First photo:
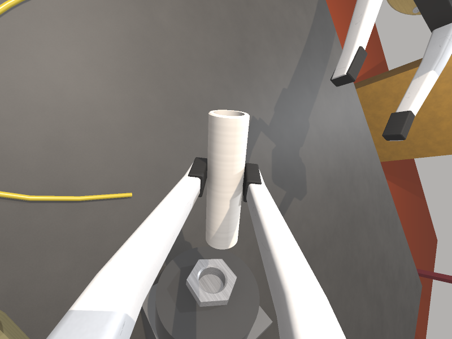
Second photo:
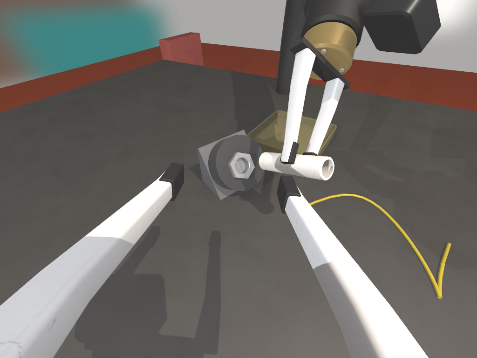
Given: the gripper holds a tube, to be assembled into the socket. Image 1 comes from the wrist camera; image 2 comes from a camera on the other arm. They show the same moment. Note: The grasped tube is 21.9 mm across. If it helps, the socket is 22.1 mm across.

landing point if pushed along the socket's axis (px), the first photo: [211, 283]
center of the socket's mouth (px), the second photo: [242, 165]
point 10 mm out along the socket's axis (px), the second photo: [246, 165]

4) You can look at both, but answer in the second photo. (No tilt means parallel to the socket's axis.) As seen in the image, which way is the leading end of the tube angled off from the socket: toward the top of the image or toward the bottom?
top

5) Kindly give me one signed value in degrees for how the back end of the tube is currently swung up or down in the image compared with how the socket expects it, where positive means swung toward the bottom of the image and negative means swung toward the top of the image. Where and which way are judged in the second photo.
+8°
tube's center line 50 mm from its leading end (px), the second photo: [298, 165]

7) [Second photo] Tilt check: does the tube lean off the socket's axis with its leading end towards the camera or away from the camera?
towards

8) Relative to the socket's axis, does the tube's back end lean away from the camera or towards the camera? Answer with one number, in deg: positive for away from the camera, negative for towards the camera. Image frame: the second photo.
+4
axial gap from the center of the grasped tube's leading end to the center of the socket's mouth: 5.20 cm
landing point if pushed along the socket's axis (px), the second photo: [244, 162]
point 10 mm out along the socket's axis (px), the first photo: [214, 270]
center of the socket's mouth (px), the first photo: [212, 278]
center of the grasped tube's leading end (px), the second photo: [265, 161]
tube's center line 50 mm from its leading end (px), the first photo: [225, 170]
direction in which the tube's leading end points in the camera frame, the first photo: [-0.07, 0.92, 0.39]
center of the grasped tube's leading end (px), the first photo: [221, 237]

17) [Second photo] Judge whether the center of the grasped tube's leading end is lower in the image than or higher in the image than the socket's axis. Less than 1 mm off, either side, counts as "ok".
higher

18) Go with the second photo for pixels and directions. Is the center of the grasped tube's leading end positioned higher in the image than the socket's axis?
yes
